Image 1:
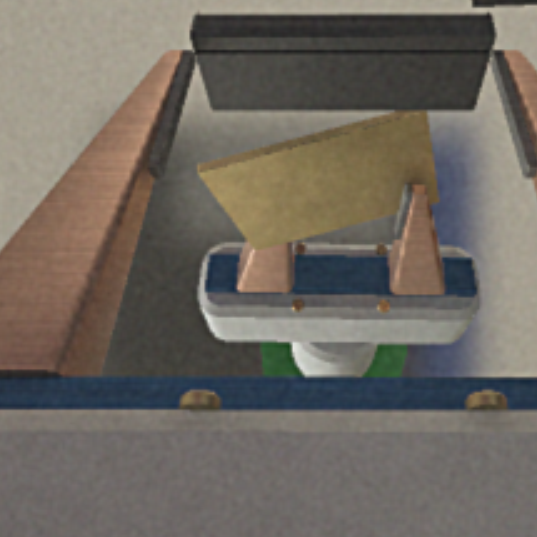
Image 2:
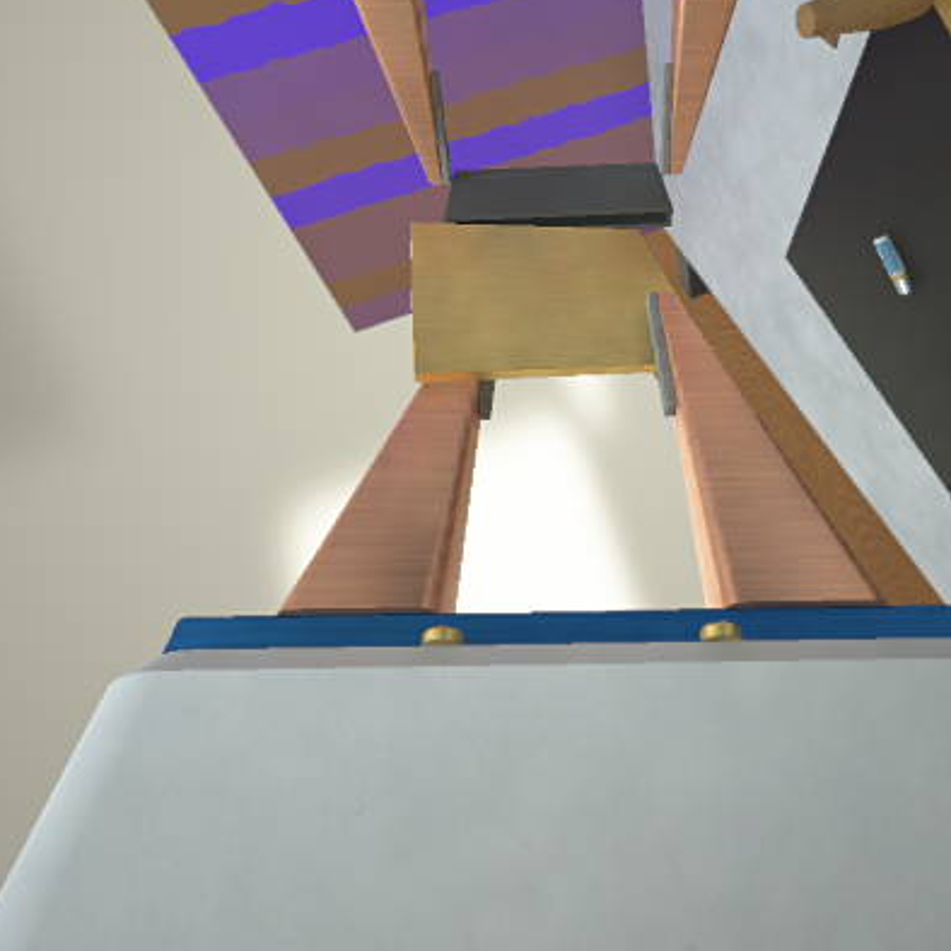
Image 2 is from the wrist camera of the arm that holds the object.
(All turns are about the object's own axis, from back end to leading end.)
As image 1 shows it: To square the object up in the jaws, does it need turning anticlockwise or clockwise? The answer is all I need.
clockwise

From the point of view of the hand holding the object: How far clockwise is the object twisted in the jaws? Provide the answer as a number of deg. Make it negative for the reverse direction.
11

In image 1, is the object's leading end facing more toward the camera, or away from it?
toward

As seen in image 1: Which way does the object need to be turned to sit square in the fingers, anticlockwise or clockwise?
clockwise

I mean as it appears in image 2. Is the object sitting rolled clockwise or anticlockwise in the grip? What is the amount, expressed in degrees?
11 degrees clockwise
